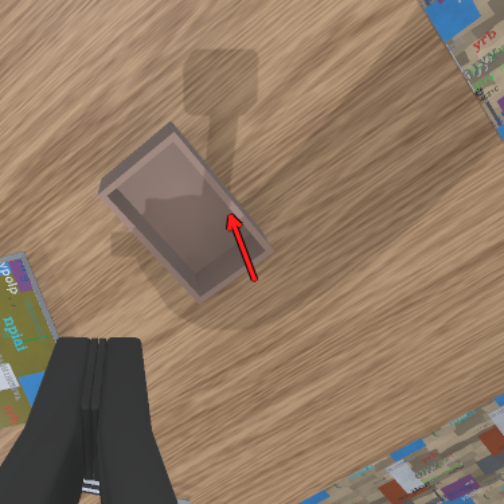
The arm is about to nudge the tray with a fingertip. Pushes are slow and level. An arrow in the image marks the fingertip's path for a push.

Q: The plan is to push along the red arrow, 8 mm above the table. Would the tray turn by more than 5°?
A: Yes
